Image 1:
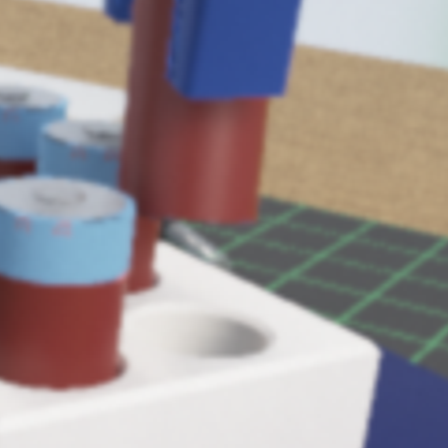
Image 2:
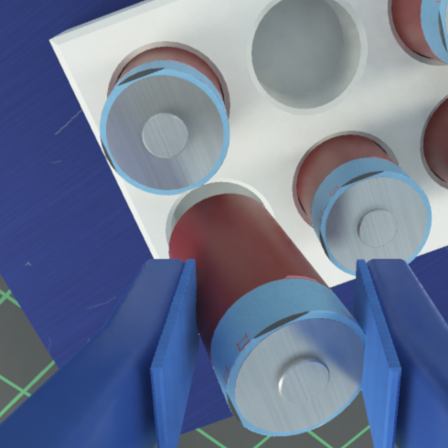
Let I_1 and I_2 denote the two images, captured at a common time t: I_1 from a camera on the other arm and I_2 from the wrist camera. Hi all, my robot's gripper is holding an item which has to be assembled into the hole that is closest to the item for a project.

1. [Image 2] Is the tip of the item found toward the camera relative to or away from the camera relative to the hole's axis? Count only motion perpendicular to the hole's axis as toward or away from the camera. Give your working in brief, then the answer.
Image 2: tip at (223, 244), hole at (221, 231)
Image 1: tip at (185, 217), hole at (200, 329)
Let g be the gap along the axis, d the offset away from image 2's camera, and s the offset to the right in image 2
s ≈ 0.1 mm
In image 2 it looks 3.1 mm out along the axis: 0.39 g + 0.92 d = 3.1
In image 1 it looks 19.9 mm out along the axis: 0.94 g + 0.16 d + 0.31 s = 19.9
Solving: g = 22.2 mm, d = -6.0 mm
=> toward

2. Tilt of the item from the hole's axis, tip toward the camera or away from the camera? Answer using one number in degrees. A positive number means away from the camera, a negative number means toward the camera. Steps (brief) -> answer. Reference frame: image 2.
Tip at (223, 244)
50 mm back along its center line: (302, 378)
If it were straight, that would be at (239, 370)
The difference has a component of 20.9 px away from the camera
At about 5.01 px/mm, that's 20.9 / 5.01 = 4.2 mm
Its tail end leans asin(4.2 / 50) = 5° that way, so its tip points toward the camera
=> -5
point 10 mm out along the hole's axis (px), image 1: (206, 279)
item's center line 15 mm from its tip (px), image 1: (193, 133)
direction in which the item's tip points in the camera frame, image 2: [-0.33, -0.46, 0.82]
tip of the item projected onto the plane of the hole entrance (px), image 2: (219, 210)
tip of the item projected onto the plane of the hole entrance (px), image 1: (171, 330)

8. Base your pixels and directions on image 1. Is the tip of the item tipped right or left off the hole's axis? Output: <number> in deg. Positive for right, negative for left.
1
